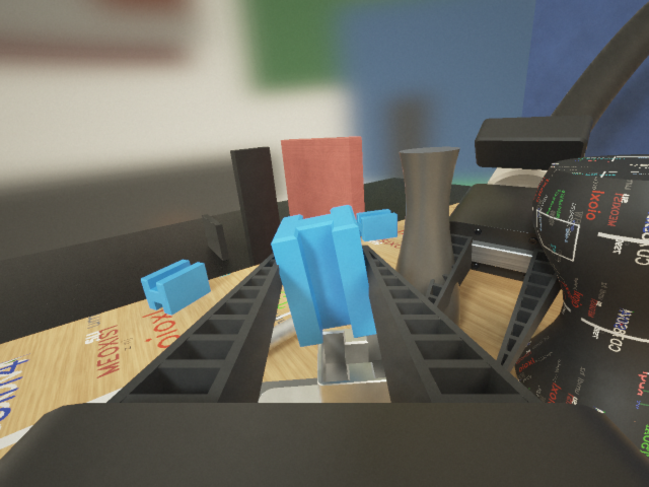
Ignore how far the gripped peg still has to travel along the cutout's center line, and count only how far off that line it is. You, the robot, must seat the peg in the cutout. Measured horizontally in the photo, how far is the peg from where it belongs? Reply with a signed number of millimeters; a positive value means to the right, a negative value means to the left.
-8.8 mm
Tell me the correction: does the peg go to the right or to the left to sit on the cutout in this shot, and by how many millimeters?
To the right, 8.8 millimeters
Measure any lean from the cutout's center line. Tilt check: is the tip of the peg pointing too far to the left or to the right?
right
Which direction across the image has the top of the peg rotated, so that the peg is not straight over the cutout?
Left
